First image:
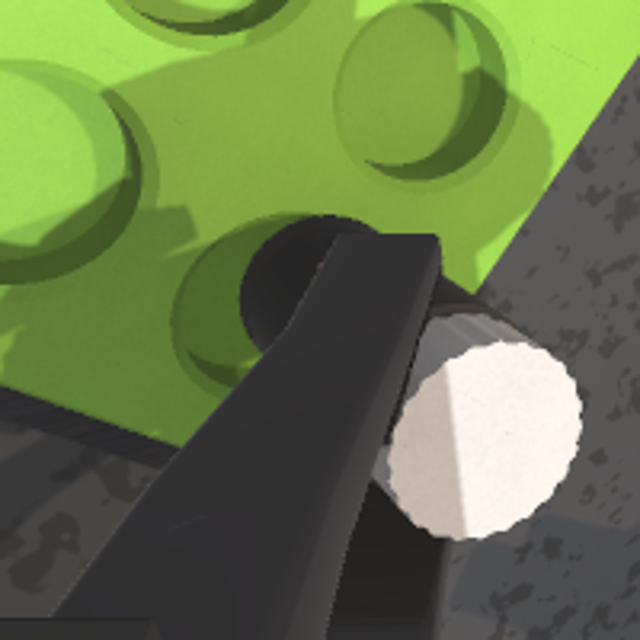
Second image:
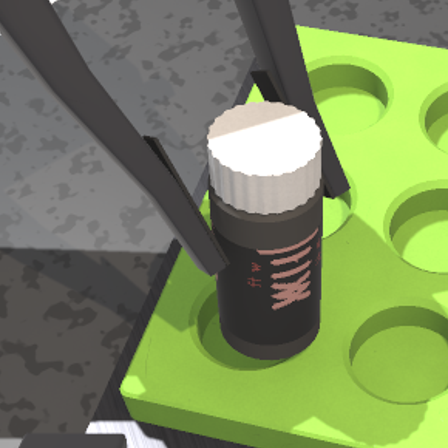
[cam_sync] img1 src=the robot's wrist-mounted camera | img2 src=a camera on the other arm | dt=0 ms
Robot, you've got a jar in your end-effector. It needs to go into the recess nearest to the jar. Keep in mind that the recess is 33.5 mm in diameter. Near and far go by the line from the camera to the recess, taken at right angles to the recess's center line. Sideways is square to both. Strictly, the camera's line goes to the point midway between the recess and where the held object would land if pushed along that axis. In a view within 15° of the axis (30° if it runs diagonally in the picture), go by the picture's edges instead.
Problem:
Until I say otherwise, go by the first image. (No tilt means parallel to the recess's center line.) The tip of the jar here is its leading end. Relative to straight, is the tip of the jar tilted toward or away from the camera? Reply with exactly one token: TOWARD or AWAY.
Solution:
AWAY
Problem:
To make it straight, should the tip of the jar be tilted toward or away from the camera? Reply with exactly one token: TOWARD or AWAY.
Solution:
TOWARD
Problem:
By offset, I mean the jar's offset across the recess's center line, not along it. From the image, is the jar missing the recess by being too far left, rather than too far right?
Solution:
No
